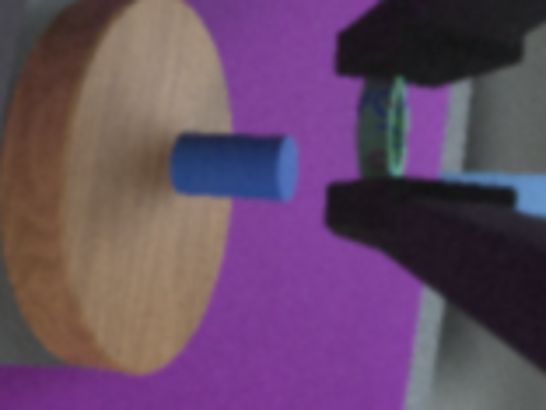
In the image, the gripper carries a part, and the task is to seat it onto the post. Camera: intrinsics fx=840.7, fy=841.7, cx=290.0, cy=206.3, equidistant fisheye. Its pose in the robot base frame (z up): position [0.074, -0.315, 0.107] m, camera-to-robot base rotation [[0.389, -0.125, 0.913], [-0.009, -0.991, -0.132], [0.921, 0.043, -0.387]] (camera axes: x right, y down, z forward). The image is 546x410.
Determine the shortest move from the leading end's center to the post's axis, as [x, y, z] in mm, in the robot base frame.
[-2.4, -8.4, 0.0]
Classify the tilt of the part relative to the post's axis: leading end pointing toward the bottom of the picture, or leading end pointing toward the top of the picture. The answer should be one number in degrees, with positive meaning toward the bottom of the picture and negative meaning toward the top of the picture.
0.3
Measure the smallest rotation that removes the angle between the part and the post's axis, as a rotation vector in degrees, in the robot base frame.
[0, -1, 0]
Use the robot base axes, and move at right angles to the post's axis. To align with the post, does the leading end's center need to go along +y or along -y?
-y
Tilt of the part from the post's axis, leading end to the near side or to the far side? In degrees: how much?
0.5° to the near side
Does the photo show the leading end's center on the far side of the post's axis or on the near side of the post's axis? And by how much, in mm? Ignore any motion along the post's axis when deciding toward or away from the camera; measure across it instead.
Hard to tell from this view: somewhere between 4.0 mm to the near side and 7.0 mm to the far side. A closer look or another angle would help.
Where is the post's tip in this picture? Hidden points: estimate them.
[288, 168]
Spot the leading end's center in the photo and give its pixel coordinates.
[366, 129]
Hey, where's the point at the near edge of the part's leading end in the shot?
[355, 127]
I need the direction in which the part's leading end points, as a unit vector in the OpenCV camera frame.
[-0.96, -0.06, 0.28]
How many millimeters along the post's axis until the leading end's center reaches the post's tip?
15.4 mm
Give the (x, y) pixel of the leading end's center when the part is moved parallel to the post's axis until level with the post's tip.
[292, 126]
